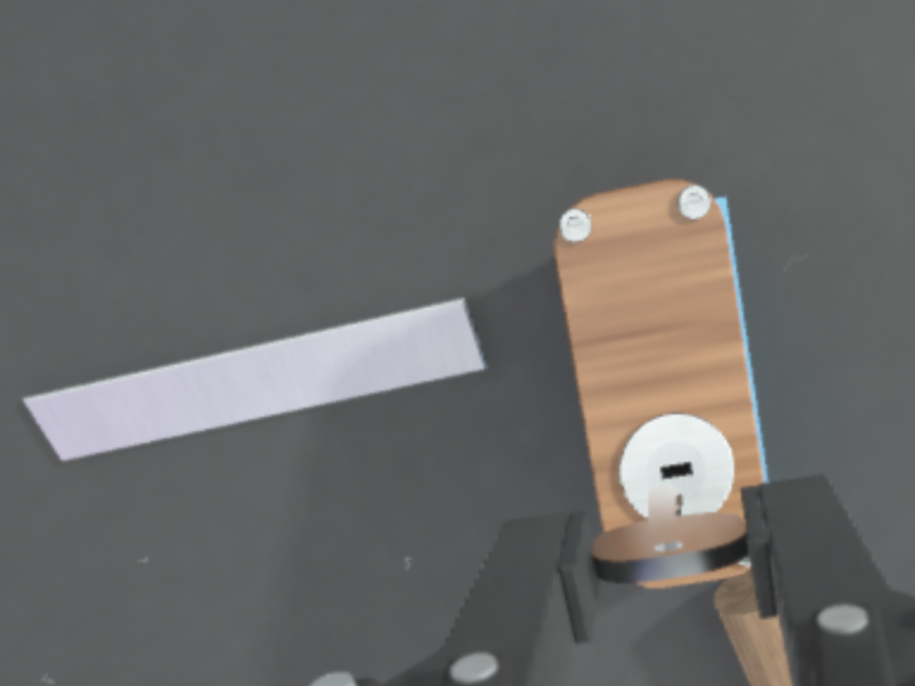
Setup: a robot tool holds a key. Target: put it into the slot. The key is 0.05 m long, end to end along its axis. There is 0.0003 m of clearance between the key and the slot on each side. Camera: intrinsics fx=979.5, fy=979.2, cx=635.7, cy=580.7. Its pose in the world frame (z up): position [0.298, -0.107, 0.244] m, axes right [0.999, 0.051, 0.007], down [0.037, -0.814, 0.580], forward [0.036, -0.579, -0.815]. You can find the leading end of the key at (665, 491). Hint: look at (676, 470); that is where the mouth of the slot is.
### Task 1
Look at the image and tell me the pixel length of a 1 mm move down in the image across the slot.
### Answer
4.9
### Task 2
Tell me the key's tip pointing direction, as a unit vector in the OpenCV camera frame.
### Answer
[0.01, -0.29, 0.96]
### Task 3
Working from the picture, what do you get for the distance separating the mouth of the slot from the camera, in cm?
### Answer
20.4 cm
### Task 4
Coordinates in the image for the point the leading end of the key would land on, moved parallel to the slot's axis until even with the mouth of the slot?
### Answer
(671, 480)
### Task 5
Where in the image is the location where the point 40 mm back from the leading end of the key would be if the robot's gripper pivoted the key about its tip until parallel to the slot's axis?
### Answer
(653, 515)
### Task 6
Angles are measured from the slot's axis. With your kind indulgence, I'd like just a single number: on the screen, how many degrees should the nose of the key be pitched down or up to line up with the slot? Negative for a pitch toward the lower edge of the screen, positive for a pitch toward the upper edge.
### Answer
-6.7°
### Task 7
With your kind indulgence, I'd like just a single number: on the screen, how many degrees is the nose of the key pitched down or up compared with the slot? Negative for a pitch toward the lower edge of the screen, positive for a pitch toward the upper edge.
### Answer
+6.7°
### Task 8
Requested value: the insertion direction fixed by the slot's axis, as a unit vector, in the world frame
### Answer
[0.10, -0.42, -0.90]
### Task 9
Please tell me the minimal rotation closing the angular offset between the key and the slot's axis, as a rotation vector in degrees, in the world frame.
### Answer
[-7, -4, 1]
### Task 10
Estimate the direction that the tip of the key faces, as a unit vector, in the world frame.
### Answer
[0.04, -0.32, -0.95]
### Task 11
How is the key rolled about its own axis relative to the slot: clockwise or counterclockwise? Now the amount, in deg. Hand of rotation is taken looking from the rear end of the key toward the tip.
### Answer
Clockwise, 1.0°
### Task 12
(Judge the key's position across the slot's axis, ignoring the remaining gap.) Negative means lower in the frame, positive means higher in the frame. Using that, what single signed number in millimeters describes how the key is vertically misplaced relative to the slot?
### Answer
-2.1 mm
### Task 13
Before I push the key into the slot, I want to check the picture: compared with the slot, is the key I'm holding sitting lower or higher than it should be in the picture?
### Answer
lower
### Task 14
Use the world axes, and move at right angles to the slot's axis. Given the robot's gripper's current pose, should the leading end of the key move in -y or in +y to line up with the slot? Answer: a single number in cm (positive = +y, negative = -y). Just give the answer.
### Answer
0.20
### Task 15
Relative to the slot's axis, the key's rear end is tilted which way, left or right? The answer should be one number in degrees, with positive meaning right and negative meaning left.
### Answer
3.3
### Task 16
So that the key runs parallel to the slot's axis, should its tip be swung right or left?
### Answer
Right
